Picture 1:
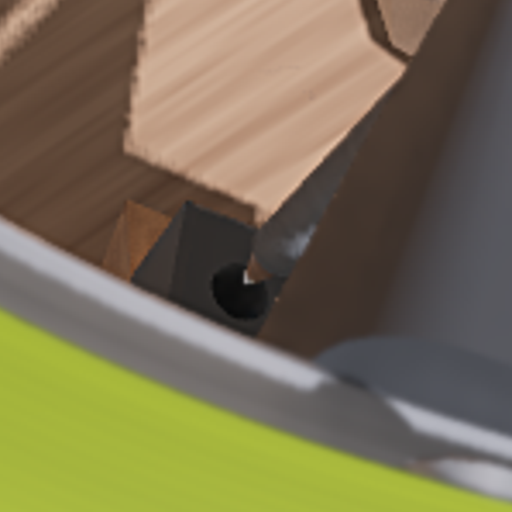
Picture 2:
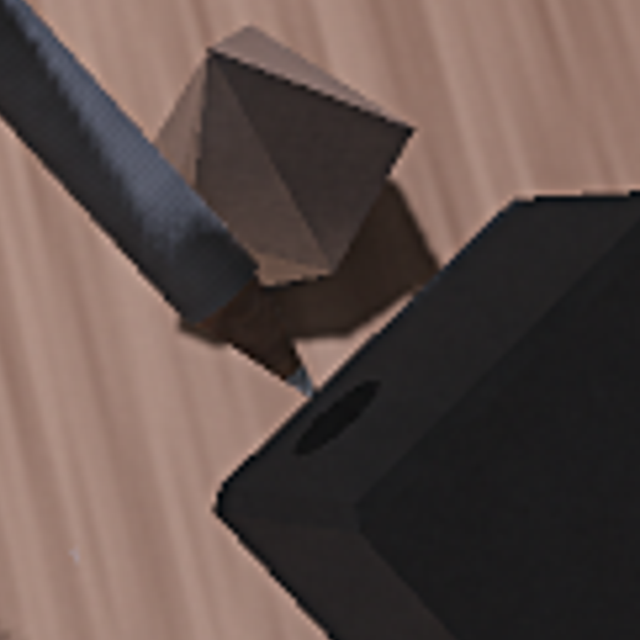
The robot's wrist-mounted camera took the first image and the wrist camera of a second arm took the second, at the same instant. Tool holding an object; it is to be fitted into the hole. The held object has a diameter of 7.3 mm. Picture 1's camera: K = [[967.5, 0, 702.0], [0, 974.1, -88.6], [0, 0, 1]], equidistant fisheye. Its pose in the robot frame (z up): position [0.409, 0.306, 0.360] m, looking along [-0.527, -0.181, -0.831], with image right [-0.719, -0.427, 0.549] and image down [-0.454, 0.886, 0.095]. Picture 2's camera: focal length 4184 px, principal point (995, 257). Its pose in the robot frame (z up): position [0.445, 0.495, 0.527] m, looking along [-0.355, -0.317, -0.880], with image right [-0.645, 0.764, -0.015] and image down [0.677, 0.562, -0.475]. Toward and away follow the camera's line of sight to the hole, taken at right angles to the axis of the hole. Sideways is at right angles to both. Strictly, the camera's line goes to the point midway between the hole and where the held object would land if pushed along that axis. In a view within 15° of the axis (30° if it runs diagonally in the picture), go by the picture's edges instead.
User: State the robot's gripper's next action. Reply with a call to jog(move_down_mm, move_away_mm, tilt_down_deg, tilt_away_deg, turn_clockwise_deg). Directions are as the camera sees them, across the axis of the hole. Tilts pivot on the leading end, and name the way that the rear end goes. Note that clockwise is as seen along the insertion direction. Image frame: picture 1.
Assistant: jog(0.3, -0.5, 0, 0, 0)
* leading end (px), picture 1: (246, 282)
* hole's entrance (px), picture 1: (240, 291)
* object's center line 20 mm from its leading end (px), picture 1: (305, 222)
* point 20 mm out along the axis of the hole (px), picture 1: (297, 233)
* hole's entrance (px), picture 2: (336, 417)
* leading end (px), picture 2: (315, 396)
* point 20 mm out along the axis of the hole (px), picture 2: (168, 229)
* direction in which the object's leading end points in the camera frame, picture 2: [0.60, 0.74, 0.32]
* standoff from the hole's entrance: 2.3 mm
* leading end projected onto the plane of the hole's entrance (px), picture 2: (334, 417)
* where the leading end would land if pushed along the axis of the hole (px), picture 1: (240, 288)
